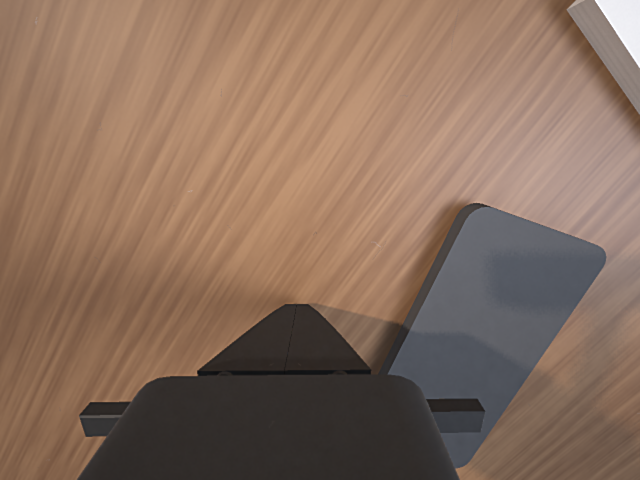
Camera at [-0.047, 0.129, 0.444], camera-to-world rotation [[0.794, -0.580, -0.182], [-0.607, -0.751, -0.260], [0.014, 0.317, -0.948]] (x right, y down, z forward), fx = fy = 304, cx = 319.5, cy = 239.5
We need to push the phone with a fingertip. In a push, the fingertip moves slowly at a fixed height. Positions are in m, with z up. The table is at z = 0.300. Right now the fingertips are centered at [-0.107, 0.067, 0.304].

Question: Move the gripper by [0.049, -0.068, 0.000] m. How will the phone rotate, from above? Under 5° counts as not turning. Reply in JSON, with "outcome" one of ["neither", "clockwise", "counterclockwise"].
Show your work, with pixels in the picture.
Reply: The push goes from [296, 310] to [443, 346].
In the picture, it goes mostly right.
The center of mass is at [464, 353].
The push's line passes through the center of mass.
Pushing right, through the center of mass, slides it with almost no turn.
Answer: {"outcome": "neither"}
